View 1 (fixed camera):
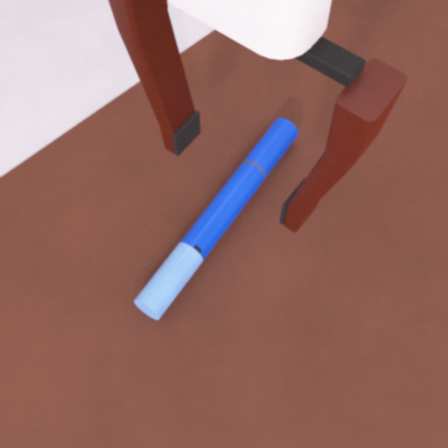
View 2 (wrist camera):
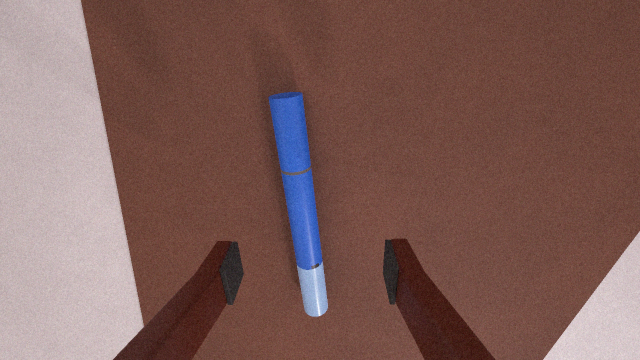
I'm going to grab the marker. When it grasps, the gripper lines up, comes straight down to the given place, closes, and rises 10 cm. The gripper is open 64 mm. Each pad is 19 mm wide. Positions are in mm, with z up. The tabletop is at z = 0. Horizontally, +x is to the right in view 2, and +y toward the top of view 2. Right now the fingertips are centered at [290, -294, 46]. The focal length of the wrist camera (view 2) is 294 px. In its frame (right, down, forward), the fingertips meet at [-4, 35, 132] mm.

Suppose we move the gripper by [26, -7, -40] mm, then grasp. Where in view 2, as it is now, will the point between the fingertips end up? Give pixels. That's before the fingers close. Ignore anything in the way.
[360, 221]

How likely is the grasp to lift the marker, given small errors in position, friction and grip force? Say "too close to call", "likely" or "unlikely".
unlikely

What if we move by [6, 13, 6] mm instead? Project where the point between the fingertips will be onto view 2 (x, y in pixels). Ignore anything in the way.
[325, 242]
